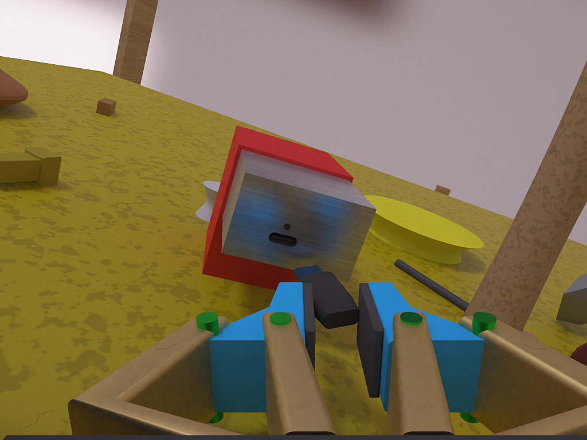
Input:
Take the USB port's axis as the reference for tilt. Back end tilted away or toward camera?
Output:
away

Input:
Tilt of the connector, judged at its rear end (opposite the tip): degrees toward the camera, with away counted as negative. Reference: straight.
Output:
-5°

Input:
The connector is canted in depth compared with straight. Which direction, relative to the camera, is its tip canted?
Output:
Toward the camera

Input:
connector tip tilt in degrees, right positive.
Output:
-9

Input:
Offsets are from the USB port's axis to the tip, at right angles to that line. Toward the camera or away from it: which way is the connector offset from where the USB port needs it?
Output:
Away

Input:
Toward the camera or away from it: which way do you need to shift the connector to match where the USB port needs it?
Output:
Toward

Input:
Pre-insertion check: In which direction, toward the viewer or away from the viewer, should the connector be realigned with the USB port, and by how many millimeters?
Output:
Toward the viewer, 10 mm

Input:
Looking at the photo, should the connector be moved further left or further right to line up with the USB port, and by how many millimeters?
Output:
Further left, 4 mm

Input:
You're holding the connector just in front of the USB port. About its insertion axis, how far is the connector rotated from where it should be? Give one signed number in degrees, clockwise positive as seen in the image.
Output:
-18°

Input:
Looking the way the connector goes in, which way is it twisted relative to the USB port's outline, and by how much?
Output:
Counterclockwise, 18°

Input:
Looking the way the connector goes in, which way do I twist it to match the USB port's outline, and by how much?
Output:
Clockwise, 18°
